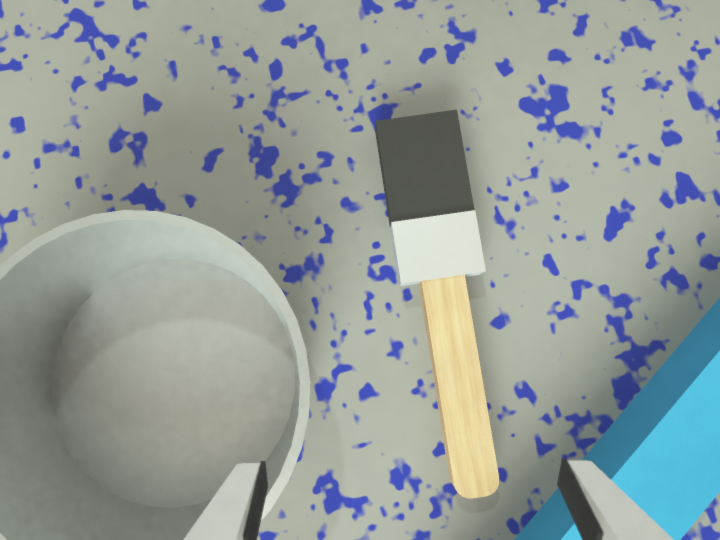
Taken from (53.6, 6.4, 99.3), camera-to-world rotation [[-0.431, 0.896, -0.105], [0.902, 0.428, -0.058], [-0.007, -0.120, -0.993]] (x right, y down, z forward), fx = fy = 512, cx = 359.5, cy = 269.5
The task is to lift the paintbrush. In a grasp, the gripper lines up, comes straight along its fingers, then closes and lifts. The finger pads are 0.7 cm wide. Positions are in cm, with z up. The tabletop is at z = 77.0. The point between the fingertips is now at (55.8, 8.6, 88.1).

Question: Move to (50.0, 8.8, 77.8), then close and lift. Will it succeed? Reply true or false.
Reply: true
